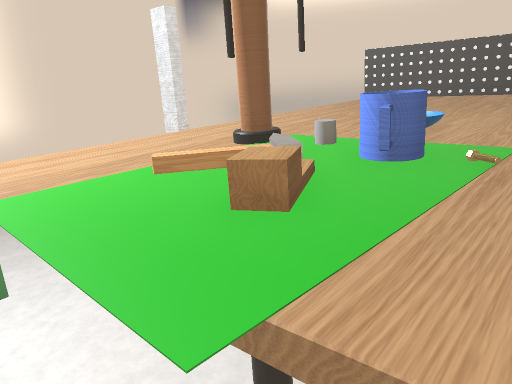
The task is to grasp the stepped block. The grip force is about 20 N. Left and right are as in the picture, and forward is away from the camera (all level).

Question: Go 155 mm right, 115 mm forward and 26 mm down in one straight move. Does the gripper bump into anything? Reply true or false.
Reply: false
